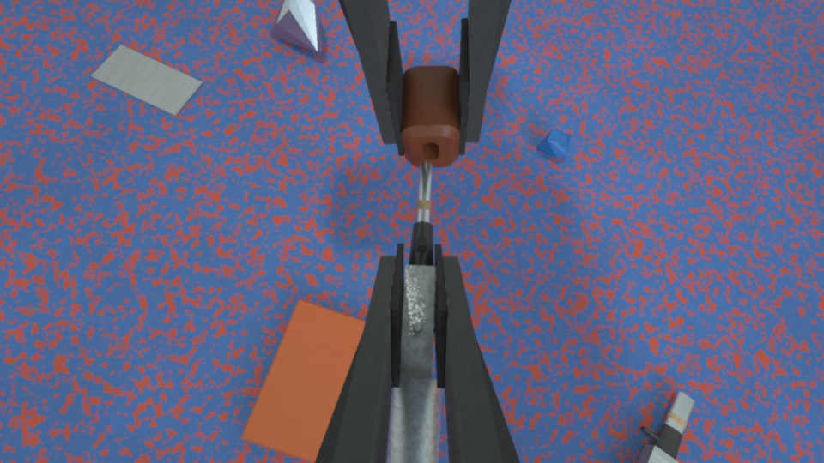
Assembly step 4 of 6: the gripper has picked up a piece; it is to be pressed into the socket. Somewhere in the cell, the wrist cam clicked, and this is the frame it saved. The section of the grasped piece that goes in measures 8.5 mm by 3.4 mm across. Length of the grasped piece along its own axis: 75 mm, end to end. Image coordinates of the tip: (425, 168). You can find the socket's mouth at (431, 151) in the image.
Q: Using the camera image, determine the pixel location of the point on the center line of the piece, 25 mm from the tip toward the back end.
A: (421, 257)
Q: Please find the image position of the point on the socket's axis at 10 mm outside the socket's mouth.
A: (430, 184)
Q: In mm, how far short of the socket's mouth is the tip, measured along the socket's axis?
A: 4.9 mm
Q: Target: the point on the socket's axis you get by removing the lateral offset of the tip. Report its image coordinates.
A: (430, 167)
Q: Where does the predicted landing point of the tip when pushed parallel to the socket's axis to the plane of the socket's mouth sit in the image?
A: (426, 152)
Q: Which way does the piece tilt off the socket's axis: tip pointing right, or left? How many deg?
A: 2° right
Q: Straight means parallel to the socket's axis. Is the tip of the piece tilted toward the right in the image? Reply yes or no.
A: yes
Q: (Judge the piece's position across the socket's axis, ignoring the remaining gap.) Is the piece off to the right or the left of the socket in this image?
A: The left
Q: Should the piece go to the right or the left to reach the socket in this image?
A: The right
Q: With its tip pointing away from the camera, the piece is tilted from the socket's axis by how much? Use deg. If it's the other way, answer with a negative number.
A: -1
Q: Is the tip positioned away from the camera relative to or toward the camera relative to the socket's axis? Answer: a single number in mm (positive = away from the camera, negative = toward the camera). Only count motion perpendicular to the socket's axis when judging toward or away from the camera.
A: 0.4
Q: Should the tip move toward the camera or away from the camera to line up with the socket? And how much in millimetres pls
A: 0.4 mm toward
